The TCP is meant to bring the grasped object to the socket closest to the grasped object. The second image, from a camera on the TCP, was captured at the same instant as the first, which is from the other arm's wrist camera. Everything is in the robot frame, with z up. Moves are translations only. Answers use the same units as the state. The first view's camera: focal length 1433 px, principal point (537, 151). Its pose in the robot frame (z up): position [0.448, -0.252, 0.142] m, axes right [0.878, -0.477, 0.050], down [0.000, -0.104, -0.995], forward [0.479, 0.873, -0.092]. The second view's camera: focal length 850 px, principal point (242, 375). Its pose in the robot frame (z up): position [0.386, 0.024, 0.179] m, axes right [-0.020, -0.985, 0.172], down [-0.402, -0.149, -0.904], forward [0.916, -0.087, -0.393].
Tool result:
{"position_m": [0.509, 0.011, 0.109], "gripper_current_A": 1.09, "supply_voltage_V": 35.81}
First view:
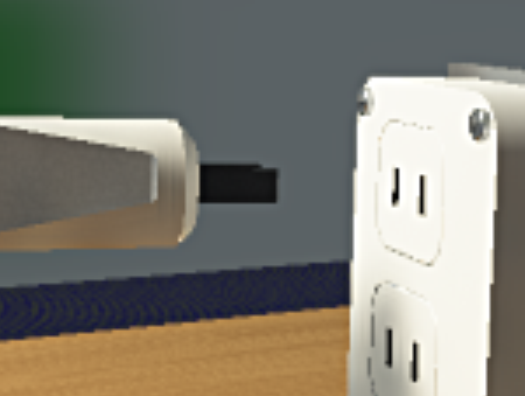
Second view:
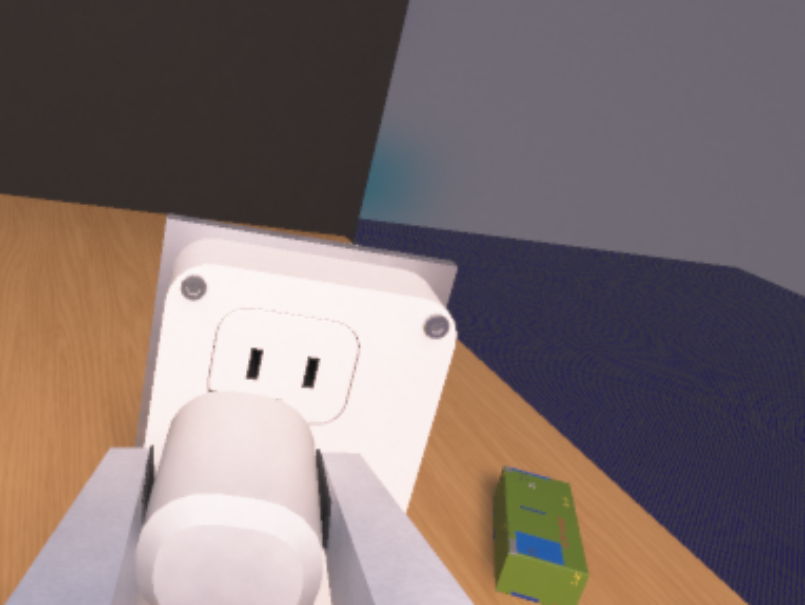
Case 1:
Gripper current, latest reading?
1.09 A

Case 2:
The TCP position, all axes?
[0.509, 0.011, 0.109]

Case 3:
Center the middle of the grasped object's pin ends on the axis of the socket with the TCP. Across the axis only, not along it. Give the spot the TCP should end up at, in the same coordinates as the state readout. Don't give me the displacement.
[0.509, 0.002, 0.108]
